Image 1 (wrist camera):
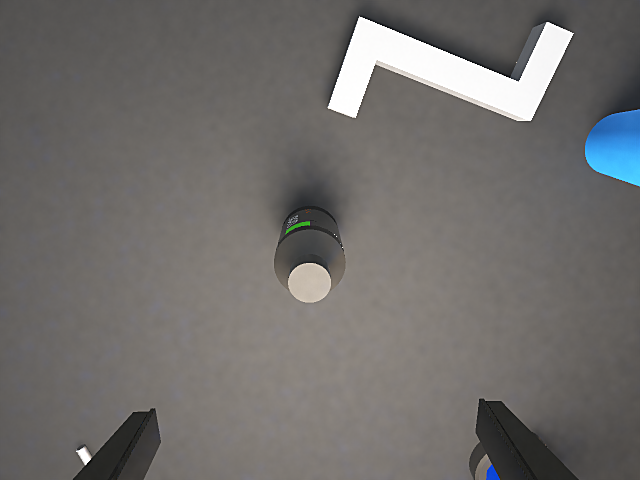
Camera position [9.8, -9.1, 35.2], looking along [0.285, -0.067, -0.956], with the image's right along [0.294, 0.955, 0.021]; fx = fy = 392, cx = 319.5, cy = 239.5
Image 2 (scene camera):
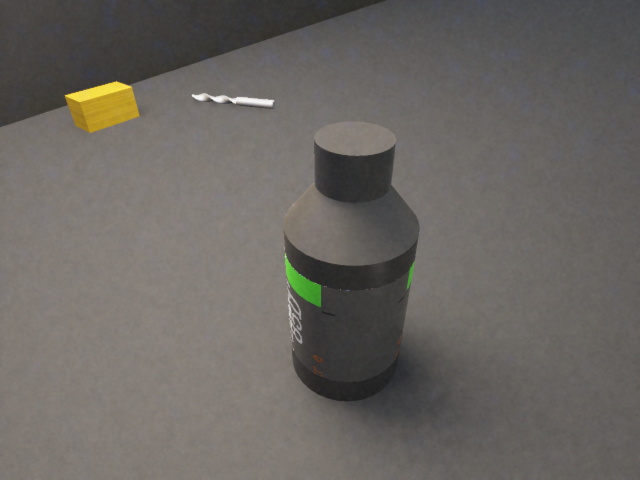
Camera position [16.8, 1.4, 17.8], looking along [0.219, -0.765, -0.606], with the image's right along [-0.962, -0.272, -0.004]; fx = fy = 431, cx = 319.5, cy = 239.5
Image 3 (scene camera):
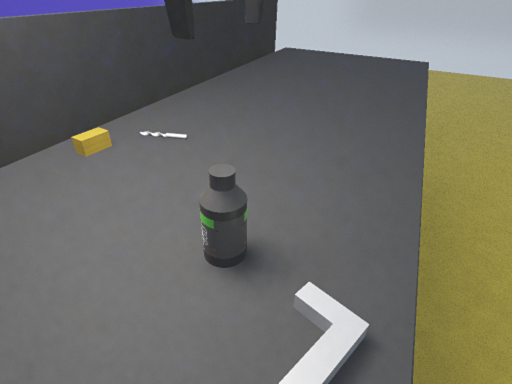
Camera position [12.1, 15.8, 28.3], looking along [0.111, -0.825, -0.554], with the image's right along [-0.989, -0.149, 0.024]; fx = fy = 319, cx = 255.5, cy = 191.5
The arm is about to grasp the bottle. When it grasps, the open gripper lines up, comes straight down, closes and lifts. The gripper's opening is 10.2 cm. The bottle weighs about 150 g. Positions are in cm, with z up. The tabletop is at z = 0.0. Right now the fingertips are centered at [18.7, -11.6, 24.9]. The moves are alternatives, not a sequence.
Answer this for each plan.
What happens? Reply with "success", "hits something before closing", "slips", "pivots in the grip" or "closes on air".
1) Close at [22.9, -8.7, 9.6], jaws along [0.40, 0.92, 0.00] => hits something before closing
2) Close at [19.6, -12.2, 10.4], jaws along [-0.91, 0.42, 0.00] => success
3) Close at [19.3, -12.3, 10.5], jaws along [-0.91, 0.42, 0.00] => success
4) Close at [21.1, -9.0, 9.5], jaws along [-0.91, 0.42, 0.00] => closes on air
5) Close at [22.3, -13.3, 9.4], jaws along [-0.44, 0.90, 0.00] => slips
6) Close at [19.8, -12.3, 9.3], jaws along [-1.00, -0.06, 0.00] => success
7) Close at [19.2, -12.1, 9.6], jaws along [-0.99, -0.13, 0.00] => success
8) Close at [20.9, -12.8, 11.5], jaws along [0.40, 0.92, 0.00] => slips
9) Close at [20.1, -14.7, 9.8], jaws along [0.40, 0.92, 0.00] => slips
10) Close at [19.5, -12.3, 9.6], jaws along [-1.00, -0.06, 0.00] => success
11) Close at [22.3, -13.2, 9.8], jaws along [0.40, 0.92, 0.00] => closes on air
